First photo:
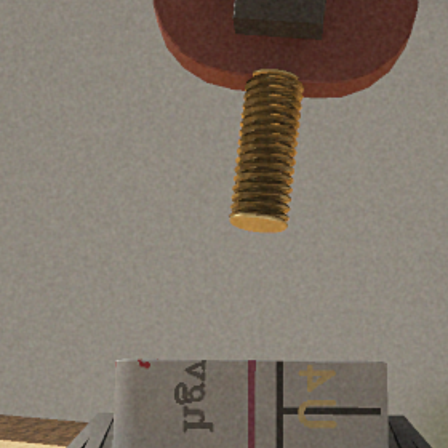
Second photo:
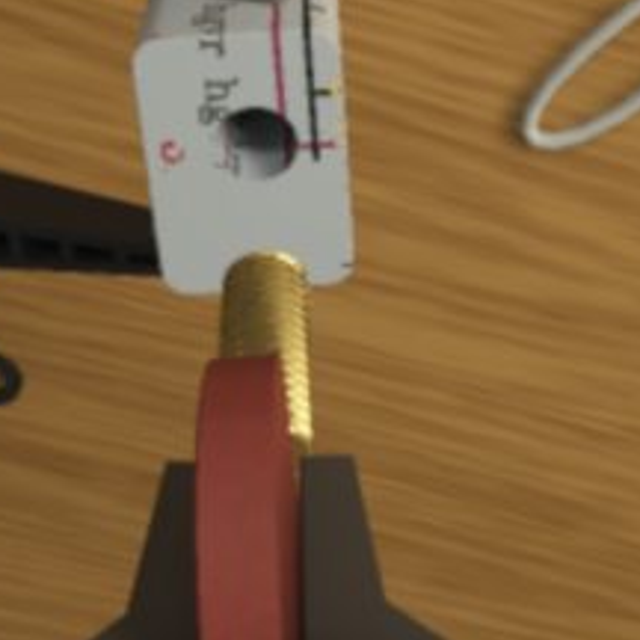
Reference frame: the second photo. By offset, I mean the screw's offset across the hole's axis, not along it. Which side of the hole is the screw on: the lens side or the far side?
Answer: the far side

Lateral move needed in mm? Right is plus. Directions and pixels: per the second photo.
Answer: -2 mm

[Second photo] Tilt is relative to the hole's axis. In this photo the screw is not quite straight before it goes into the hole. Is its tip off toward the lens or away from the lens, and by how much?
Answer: Toward the lens, 6°

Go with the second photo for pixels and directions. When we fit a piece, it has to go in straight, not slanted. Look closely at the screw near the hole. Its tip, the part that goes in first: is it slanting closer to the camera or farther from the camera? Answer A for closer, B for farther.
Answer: A

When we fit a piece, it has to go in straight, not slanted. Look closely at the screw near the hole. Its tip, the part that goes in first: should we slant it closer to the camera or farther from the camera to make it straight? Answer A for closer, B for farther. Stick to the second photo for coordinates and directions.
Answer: B
